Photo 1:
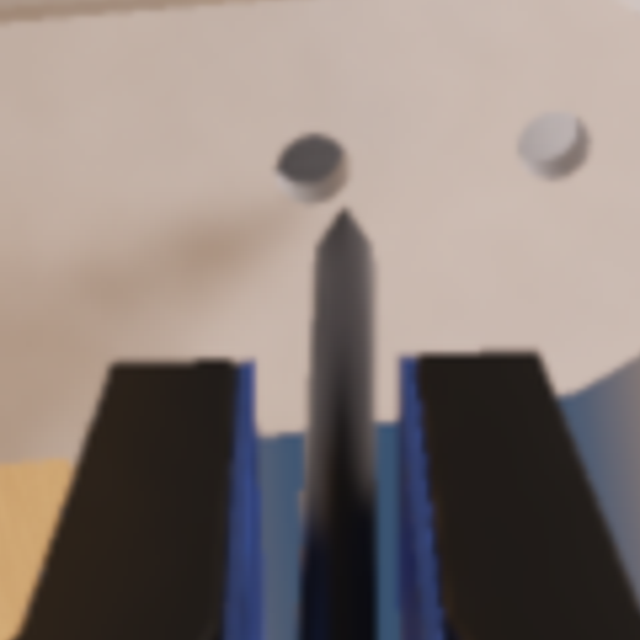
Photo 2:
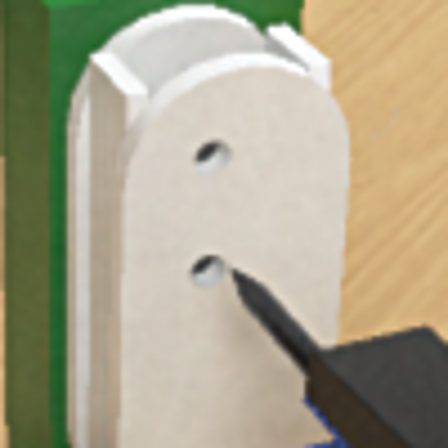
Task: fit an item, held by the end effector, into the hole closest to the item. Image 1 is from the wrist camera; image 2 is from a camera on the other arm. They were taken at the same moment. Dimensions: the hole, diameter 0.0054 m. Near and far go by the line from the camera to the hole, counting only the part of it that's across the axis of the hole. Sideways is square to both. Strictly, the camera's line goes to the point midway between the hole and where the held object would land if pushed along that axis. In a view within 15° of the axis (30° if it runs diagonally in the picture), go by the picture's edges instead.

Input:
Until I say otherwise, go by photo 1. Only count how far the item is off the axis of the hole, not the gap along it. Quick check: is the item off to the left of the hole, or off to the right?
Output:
It's off to the right.
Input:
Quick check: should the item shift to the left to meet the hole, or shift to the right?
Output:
It should shift to the left.
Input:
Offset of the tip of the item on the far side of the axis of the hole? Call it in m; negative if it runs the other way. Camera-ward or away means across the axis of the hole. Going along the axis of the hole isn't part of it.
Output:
0.0024
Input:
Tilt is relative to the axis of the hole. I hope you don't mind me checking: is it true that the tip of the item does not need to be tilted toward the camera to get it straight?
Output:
Yes
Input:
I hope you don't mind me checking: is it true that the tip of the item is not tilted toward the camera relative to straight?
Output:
No
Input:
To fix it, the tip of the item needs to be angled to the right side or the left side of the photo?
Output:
It needs to be angled to the left side.
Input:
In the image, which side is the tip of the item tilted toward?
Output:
Right
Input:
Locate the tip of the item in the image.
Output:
(344, 210)
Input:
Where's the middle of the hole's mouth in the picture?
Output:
(313, 169)
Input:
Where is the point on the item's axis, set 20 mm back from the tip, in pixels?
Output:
(342, 369)
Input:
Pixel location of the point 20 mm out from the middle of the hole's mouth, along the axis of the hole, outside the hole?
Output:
(349, 285)
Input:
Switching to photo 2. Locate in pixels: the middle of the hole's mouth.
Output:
(208, 271)
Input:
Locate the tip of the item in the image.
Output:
(231, 269)
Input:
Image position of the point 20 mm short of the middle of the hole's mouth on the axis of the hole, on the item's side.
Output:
(270, 344)
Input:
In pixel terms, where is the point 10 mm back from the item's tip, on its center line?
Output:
(269, 312)
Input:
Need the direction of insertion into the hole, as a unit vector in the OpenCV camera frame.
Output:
[-0.28, -0.43, 0.86]
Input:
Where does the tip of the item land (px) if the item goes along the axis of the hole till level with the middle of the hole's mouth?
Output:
(221, 258)
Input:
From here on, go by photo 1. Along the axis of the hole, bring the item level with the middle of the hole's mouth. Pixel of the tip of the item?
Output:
(338, 192)
